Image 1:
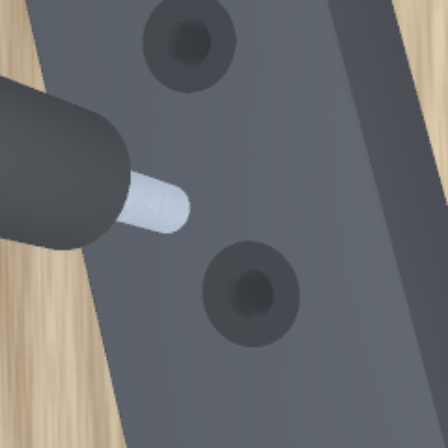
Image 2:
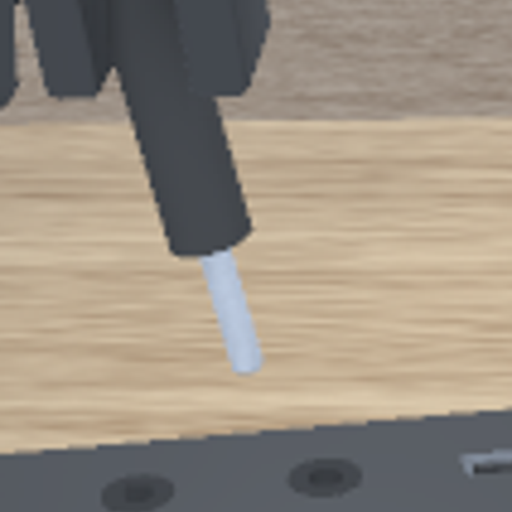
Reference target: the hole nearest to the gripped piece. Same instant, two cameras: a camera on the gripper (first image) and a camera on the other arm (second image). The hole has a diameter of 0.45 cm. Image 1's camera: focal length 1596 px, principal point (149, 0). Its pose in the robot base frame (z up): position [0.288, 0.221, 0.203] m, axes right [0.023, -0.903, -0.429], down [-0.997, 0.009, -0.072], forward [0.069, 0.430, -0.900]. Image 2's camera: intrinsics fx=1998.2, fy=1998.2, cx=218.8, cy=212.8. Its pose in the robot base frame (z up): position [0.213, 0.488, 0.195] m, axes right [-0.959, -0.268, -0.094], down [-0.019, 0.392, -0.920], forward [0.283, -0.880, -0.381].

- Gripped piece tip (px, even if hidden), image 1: (170, 209)
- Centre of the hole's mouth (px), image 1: (250, 294)
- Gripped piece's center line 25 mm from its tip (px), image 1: (18, 163)
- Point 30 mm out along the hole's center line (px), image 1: (98, 332)
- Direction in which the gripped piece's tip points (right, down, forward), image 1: [0.43, 0.24, 0.87]
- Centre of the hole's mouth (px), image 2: (324, 477)
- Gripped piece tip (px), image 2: (249, 369)
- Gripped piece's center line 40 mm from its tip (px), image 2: (162, 70)
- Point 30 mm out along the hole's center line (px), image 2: (306, 261)
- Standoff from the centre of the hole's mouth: 15.5 mm
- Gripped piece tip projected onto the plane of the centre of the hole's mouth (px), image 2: (260, 478)
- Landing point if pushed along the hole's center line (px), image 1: (241, 202)

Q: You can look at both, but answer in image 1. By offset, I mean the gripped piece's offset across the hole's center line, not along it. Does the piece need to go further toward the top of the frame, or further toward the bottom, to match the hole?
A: Further toward the bottom

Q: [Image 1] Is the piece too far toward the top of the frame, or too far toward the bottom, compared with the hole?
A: Too far toward the top

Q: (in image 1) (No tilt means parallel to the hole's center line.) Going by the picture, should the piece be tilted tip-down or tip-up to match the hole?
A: tip-up

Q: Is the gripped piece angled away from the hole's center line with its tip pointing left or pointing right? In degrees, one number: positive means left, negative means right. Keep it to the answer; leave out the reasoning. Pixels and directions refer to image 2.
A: -10

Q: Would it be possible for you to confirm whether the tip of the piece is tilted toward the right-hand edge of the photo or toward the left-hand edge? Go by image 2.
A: It is tilted toward the right-hand edge.
